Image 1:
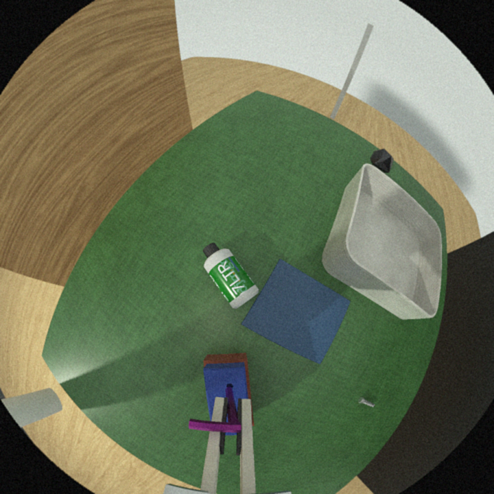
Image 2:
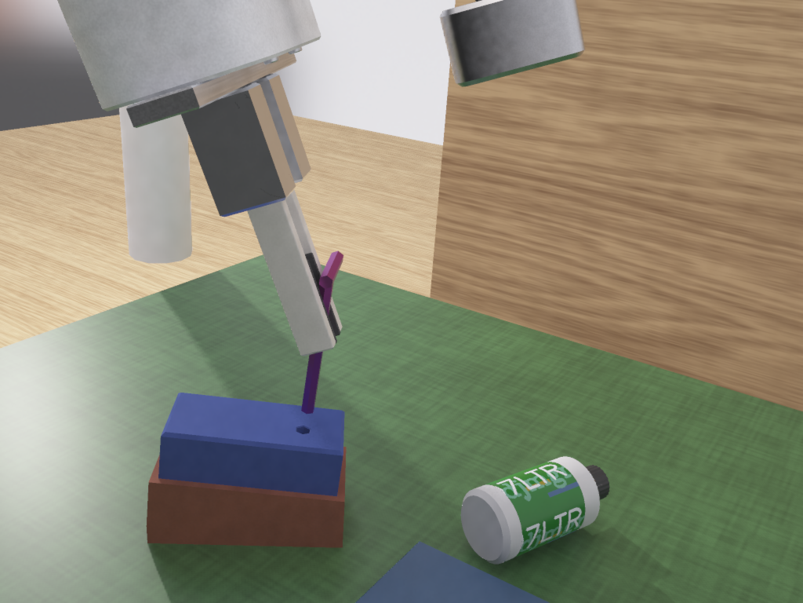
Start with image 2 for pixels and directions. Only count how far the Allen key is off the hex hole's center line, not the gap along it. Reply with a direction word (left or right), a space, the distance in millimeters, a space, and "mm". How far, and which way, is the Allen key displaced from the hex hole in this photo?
right 0.7 mm

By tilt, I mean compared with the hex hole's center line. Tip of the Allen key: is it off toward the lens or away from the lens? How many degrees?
Away from the lens, 5°
